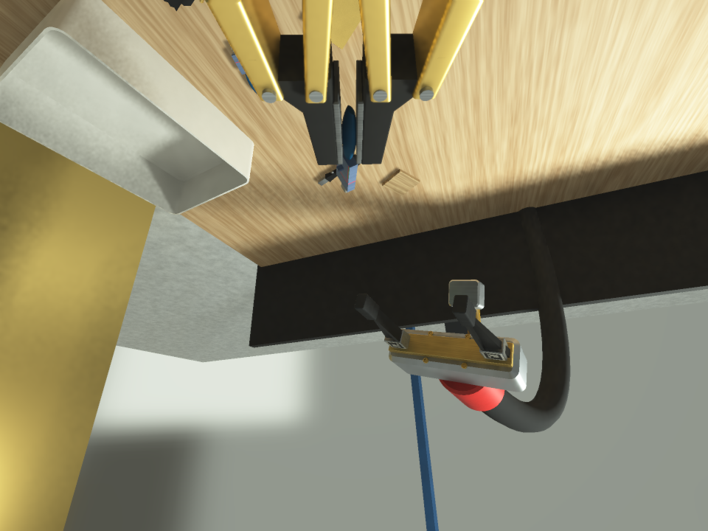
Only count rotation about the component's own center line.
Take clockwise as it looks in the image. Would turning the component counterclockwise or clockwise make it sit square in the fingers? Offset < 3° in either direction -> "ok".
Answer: Clockwise
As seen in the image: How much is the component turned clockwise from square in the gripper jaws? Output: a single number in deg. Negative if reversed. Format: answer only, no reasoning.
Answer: -28
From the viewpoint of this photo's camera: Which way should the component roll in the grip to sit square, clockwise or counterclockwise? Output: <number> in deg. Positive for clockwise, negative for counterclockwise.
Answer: 28
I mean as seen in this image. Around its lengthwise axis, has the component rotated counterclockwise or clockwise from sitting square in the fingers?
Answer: Counterclockwise
